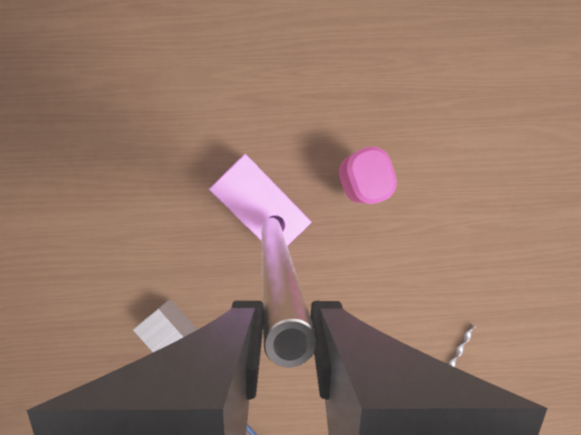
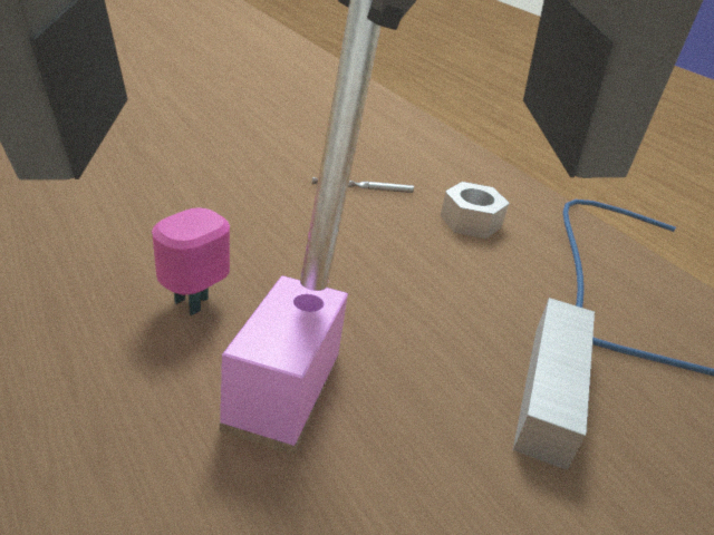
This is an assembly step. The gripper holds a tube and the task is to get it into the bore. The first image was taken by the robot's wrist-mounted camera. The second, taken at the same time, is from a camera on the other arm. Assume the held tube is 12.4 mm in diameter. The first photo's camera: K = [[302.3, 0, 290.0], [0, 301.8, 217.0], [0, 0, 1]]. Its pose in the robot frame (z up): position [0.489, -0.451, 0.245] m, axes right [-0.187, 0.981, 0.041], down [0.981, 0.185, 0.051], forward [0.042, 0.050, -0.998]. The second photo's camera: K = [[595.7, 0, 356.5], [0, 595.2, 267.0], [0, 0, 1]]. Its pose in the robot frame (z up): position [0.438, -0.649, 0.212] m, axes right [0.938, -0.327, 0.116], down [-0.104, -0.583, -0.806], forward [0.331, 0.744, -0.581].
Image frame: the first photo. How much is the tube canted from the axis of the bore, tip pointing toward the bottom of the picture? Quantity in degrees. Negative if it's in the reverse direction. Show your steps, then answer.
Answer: Tip at (270, 227)
50 mm back along its center line: (274, 249)
If it were straight, that would be at (274, 242)
The difference has a component of 7.2 px toward the bottom of the picture
At about 2.07 px/mm, that's 7.2 / 2.07 = 3.5 mm
Its tail end leans asin(3.5 / 50) = 4° that way, so its tip points toward the top of the picture
=> -4
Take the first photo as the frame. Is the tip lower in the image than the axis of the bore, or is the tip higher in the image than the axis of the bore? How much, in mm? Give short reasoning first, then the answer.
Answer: Tip at (270, 227), bore at (275, 225)
Gap along the axis ≈ 12.8 mm
Pushed straight in, it lands at (270, 224)
Its miss has a component of 0.8 px toward the top of the picture
Scale that way ≈ 1.45 px/mm
Offset = 0.8 / 1.45 = 0.6 mm
=> 0.6 mm higher
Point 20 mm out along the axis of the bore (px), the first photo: (276, 229)
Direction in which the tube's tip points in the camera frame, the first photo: [-0.10, -0.18, 0.98]
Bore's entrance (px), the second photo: (308, 302)
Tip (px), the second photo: (313, 283)
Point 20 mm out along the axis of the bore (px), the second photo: (313, 265)
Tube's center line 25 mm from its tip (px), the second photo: (323, 232)
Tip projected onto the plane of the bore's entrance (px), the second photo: (311, 307)
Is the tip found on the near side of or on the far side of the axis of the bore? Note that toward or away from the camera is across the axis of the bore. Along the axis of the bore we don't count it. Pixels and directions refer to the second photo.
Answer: Near side
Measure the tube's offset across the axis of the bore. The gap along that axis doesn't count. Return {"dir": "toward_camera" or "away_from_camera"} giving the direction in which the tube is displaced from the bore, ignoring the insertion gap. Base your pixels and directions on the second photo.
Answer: {"dir": "toward_camera"}
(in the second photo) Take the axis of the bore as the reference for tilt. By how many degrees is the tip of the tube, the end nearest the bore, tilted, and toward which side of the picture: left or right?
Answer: 3° to the left
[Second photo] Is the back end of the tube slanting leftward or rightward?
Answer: It slants rightward.
